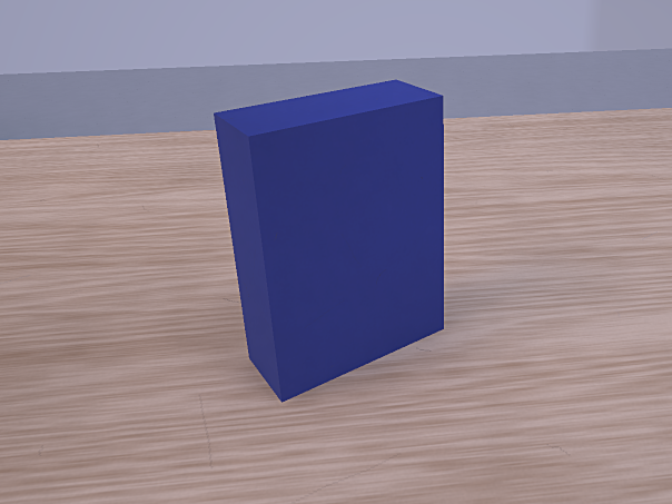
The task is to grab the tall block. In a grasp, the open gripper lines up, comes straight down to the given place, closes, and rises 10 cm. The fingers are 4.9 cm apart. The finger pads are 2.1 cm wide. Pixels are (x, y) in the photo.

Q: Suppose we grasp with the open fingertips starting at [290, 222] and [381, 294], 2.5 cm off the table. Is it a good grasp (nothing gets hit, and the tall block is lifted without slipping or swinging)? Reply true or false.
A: true
